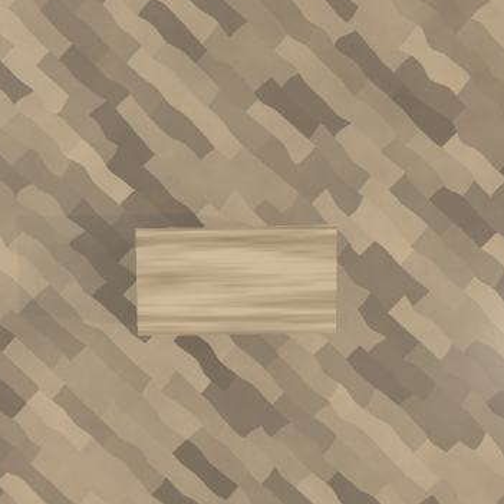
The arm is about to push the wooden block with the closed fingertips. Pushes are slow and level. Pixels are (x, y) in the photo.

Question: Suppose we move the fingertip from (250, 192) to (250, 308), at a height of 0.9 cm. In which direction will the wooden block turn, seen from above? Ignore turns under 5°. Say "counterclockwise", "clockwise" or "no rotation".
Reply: clockwise
